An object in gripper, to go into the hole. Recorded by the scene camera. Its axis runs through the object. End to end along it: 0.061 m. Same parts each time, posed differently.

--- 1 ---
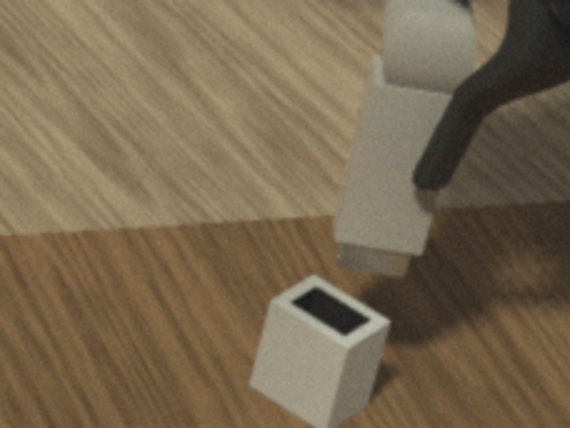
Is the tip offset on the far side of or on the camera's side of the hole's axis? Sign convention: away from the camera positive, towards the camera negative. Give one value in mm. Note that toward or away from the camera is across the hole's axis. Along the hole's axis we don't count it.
9

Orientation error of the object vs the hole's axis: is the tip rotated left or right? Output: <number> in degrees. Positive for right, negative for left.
0

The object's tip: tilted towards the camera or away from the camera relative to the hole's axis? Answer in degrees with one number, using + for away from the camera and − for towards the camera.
1
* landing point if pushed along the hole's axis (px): (360, 294)
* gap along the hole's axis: 9 mm

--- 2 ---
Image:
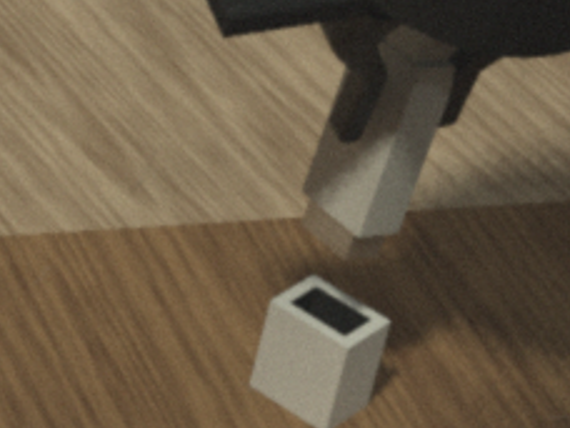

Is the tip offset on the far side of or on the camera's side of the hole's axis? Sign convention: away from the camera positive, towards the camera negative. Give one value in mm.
-3

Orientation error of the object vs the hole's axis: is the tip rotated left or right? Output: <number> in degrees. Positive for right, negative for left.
-5

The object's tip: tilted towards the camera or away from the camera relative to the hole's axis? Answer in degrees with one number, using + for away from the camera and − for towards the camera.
-8
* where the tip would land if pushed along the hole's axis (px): (318, 317)
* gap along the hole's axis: 19 mm

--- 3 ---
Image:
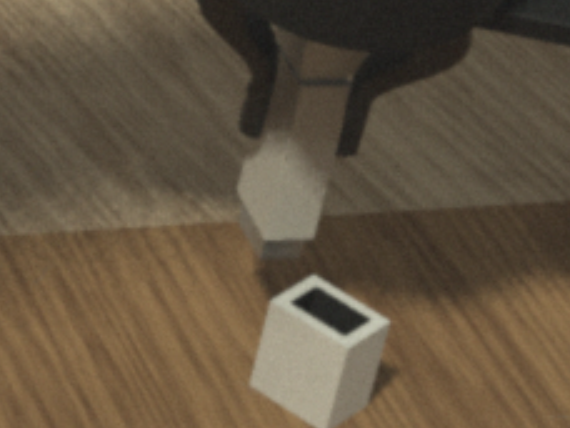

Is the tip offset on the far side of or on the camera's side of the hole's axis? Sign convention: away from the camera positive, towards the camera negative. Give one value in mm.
19

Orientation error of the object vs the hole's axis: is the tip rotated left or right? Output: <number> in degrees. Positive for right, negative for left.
0

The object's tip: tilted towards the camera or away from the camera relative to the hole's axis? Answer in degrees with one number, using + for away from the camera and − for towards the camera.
0
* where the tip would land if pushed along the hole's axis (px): (268, 241)
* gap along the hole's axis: 0 mm

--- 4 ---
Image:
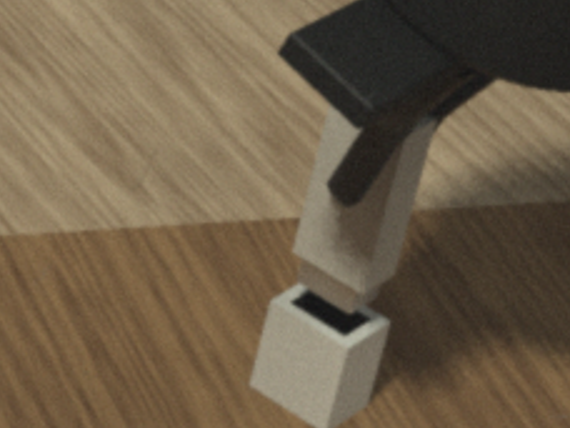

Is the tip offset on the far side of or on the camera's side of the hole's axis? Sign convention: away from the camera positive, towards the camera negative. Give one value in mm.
0

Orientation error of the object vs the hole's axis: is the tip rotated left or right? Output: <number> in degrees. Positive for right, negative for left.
0

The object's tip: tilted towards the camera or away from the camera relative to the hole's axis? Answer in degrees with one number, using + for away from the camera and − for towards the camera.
0
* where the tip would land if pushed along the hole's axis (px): (330, 311)
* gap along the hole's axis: 5 mm

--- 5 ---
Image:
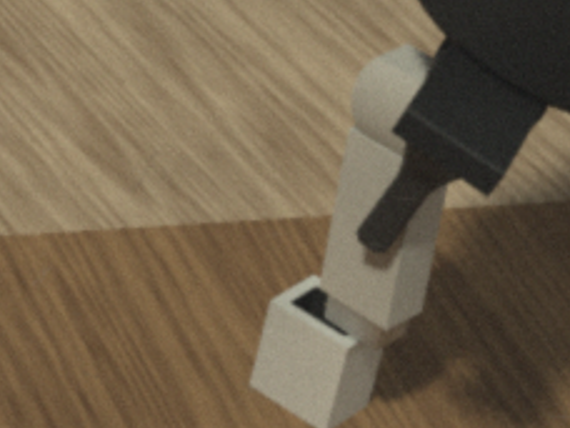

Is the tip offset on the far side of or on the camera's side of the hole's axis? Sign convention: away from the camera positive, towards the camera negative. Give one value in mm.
-4

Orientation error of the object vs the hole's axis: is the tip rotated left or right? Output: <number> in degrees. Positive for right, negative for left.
3

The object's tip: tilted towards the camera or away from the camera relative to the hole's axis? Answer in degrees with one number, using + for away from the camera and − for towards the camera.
-1
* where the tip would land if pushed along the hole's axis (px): (363, 332)
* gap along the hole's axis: 1 mm

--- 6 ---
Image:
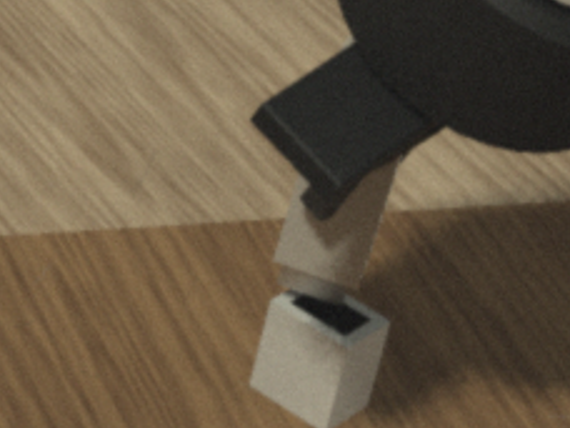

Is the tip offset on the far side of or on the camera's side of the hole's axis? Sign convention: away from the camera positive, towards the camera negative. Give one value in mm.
3

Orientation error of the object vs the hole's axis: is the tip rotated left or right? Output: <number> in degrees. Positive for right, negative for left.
-2

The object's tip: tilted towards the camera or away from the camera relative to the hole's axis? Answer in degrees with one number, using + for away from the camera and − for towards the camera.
9
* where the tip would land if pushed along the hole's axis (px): (310, 297)
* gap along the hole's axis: 4 mm
